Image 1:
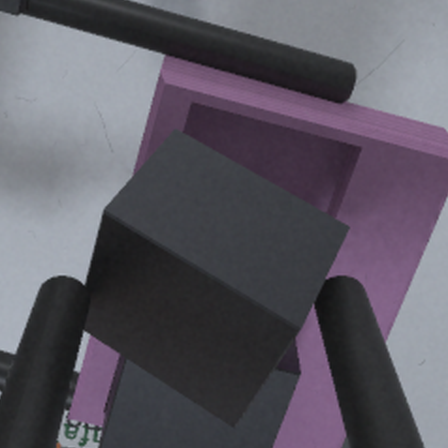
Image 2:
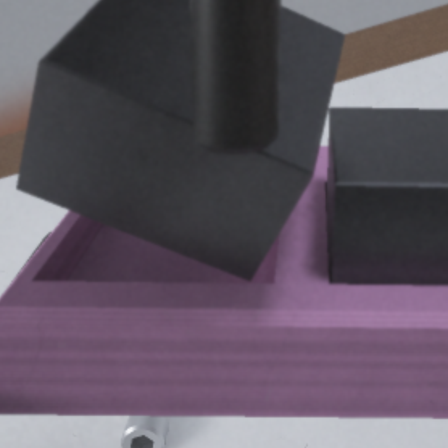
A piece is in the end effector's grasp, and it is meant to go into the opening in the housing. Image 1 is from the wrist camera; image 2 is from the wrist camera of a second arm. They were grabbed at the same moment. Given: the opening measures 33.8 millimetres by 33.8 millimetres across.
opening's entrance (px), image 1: (252, 202)
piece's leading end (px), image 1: (233, 234)
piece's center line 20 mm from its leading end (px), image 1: (181, 314)
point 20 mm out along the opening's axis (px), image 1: (256, 253)
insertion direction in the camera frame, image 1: [0.04, -0.31, 0.95]
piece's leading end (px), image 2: (176, 157)
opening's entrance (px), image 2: (178, 222)
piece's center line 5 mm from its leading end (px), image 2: (185, 135)
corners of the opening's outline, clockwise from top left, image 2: (108, 178), (285, 180), (274, 283), (31, 280)
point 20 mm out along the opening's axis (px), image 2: (173, 108)
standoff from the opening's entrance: 13.3 mm
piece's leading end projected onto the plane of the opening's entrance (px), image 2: (180, 234)
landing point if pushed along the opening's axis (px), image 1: (232, 202)
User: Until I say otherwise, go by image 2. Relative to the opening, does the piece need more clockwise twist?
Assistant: No.
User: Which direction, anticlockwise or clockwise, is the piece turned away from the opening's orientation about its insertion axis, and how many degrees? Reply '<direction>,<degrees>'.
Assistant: clockwise,5
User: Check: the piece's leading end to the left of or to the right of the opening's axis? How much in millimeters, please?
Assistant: right, 0.2 mm
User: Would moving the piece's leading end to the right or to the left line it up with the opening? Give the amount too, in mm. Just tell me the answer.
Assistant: left, 0.2 mm
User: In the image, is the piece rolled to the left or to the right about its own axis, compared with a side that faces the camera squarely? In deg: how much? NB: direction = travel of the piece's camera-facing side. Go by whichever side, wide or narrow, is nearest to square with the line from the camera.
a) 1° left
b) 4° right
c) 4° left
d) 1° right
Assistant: c
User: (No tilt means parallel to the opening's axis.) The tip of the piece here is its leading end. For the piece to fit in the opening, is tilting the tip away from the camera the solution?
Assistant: No
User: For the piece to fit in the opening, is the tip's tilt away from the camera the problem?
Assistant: Yes
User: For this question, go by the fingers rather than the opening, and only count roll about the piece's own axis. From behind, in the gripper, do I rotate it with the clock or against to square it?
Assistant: against
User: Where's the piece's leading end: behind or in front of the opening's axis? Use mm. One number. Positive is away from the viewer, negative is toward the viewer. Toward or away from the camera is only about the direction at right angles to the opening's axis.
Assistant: -3.8
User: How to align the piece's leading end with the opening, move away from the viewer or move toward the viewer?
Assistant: away
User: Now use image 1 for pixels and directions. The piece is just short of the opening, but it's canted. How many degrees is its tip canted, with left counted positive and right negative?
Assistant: -27°
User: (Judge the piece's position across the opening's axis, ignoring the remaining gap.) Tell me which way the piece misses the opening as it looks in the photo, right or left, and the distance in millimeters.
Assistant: Left, 3.8 millimeters
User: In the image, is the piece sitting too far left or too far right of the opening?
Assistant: Left
